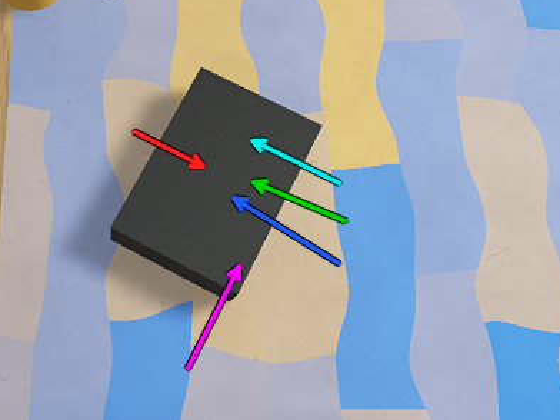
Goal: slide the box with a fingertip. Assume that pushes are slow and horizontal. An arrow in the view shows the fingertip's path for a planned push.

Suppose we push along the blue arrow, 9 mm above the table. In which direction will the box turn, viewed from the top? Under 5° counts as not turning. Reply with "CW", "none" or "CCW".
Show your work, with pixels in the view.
The push goes from (338, 263) to (234, 198).
In the view, it goes mostly left.
The center of mass is at (215, 183).
The push's line passes through the center of mass.
Pushing left, through the center of mass, slides it with almost no turn.
Answer: none
